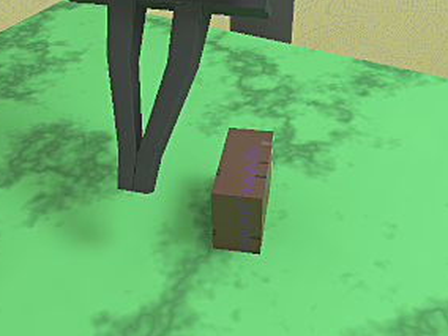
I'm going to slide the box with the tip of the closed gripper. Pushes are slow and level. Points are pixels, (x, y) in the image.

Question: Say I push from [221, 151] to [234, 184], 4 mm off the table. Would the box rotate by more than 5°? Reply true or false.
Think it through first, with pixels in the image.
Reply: In the image, it goes mostly down.
The center of mass is at [243, 188]. Projected to the push's height, it's at [243, 209].
The push's line passes through the center of mass.
Pushing down, through the center of mass, slides it with almost no turn.
Answer: false
